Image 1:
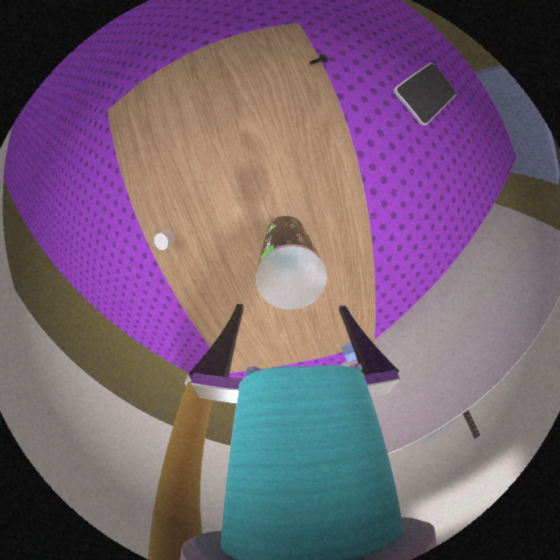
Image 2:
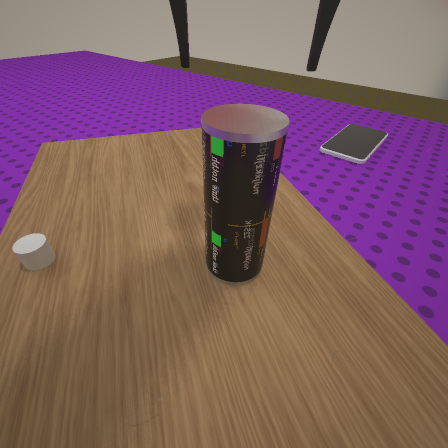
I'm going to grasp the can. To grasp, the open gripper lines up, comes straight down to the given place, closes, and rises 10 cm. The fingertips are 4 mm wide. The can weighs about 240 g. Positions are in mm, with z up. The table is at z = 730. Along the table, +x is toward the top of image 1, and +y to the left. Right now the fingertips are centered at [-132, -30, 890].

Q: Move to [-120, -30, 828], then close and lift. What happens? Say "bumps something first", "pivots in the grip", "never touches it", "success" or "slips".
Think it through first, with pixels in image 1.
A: Open fingertips: [253, 254] and [322, 256]
Their height above the table: 98 mm
Way in: clear.
The fingers overlap it by 36 mm from their tips.
Width at the pads: 52 mm
Once gripped, the pads press on it about 5° from head-on.
Weight: about 240 g
Center of mass: [287, 250], 6 mm horizontally from the middle of where it's gripped
The pads can hold that.
Answer: success
